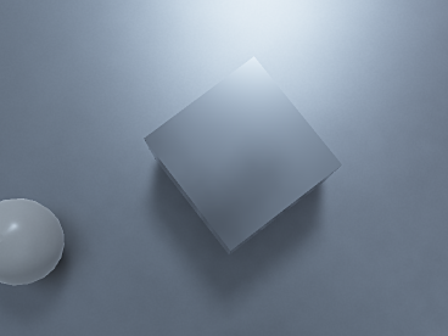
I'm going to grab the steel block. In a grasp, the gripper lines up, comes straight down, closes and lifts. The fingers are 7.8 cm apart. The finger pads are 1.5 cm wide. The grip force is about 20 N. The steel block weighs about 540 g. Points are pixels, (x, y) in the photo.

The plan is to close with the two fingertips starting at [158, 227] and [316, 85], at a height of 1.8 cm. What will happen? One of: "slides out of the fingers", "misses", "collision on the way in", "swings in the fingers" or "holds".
holds
